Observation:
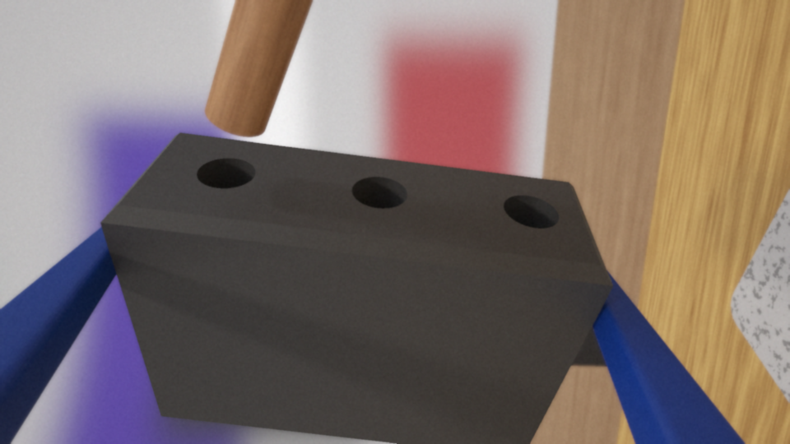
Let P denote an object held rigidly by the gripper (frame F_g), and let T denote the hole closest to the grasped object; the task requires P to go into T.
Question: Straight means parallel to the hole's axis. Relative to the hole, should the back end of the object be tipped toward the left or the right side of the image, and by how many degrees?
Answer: Toward the left side, 19.0 degrees
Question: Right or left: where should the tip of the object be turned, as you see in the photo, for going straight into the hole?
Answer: right
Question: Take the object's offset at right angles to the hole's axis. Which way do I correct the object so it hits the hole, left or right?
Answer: left
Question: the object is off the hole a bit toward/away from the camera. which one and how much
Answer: toward, 4 mm
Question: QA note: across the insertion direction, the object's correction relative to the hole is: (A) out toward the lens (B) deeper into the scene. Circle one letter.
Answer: B
